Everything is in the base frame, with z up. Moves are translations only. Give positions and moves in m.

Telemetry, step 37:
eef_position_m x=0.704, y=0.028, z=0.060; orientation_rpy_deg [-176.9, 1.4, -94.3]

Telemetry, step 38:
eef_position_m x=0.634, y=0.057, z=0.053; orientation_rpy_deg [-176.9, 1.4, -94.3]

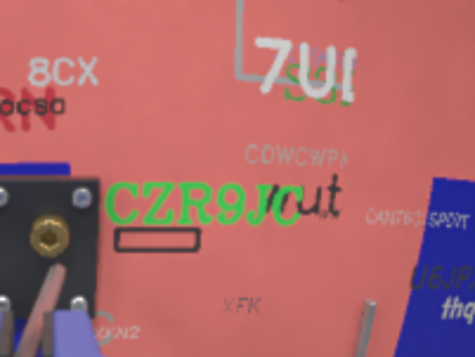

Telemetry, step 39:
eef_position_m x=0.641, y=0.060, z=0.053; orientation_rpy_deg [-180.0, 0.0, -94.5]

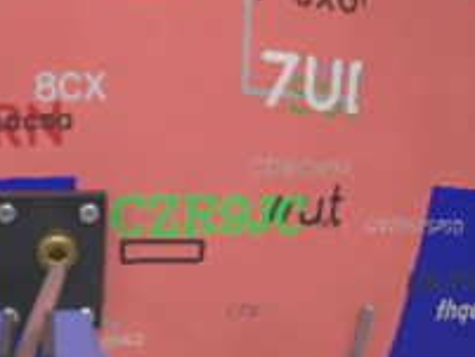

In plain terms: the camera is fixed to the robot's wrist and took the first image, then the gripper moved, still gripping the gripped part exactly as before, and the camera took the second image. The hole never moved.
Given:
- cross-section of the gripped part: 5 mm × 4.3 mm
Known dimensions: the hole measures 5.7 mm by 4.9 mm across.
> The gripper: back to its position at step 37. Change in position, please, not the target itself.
x=0.063, y=-0.032, z=0.007

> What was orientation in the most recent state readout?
[-180.0, 0.0, -94.5]
